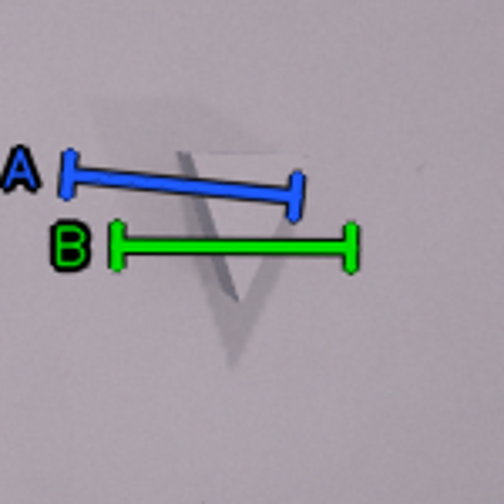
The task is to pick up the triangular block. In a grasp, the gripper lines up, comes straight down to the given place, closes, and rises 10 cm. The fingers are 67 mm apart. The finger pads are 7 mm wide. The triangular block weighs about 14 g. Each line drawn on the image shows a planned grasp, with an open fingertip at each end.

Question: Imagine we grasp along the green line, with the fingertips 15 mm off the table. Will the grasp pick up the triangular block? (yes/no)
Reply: yes
